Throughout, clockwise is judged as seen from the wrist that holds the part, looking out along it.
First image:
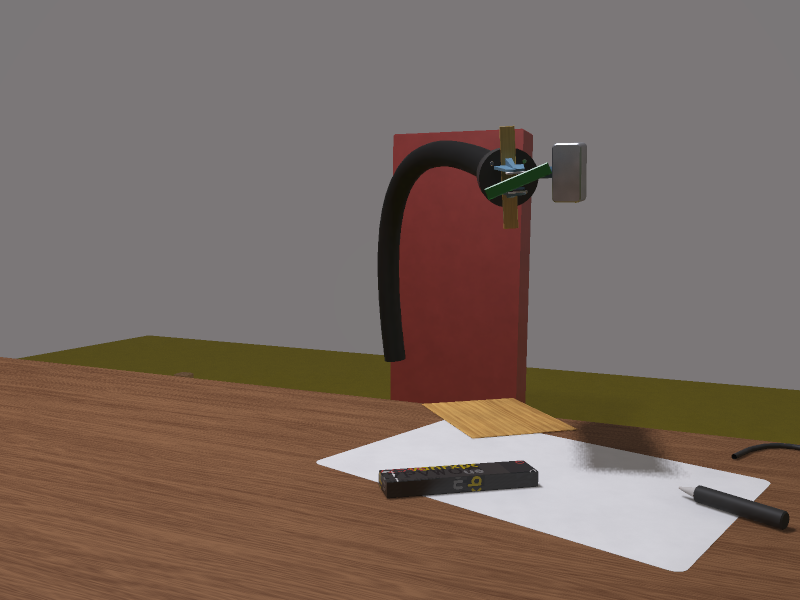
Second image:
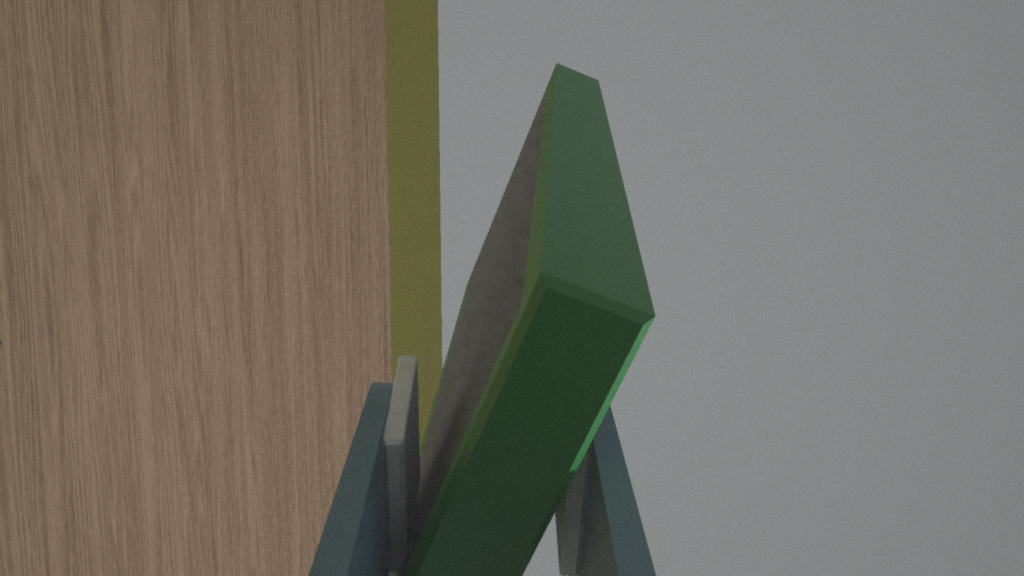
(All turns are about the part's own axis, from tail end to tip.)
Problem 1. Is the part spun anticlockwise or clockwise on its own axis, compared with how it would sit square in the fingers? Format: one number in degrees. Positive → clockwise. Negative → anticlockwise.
20
